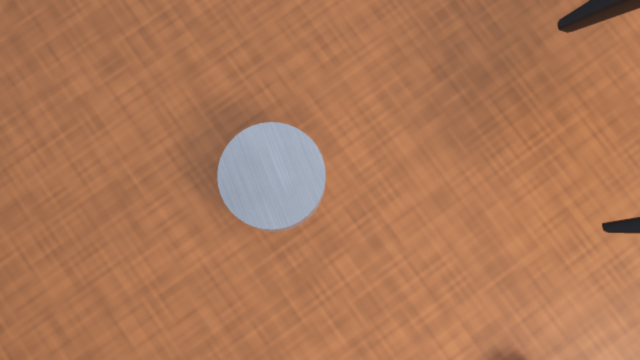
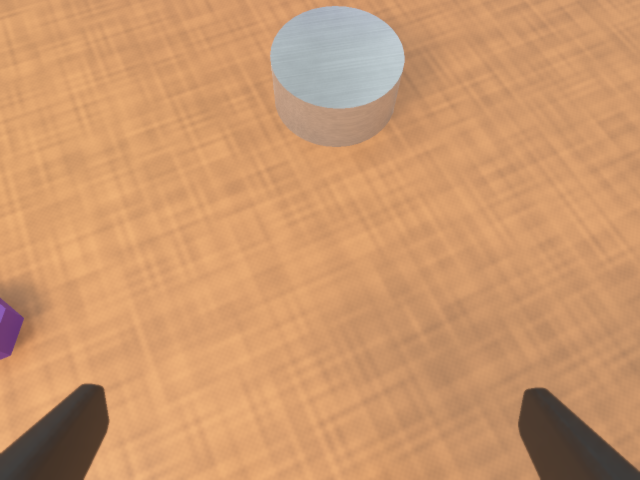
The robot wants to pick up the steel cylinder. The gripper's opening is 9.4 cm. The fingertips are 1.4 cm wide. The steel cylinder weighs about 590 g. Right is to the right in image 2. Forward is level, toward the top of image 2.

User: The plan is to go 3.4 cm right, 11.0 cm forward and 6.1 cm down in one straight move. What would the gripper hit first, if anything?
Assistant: Nothing
